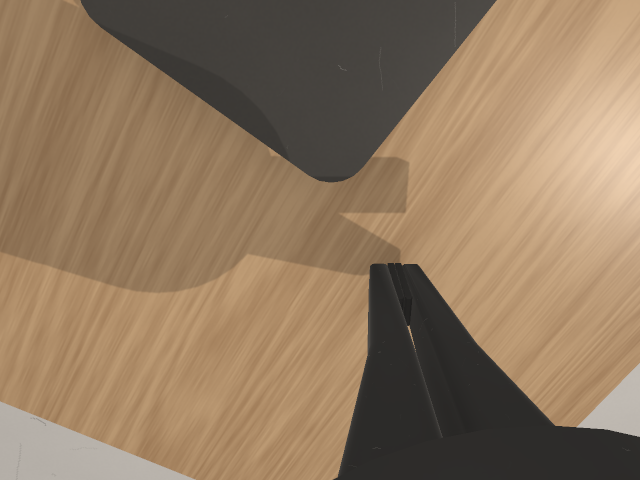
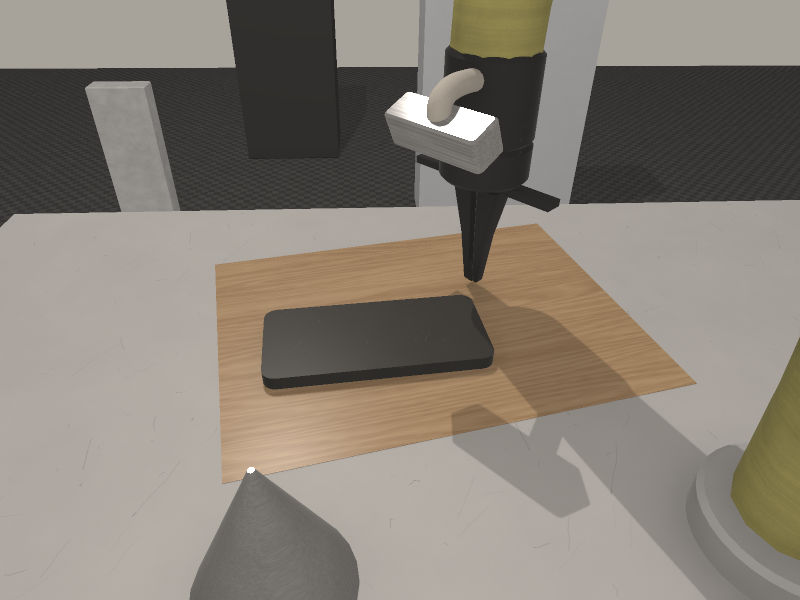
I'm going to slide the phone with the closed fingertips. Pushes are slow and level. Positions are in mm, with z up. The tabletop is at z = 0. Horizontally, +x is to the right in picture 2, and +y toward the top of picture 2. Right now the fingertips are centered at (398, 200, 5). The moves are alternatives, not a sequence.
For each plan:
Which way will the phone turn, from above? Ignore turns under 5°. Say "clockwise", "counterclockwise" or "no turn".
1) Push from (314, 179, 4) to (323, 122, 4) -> no turn
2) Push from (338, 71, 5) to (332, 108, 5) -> counterclockwise
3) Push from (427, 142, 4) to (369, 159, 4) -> counterclockwise
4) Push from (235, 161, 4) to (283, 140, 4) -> counterclockwise
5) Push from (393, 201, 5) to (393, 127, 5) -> clockwise
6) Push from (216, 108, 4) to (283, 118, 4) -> no turn
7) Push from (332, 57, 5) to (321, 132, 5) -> no turn
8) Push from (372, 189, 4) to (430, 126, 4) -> clockwise
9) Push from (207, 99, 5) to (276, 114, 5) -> no turn
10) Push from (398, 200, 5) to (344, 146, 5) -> clockwise
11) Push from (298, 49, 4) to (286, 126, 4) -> clockwise
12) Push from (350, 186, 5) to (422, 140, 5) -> clockwise
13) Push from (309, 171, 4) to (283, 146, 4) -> counterclockwise
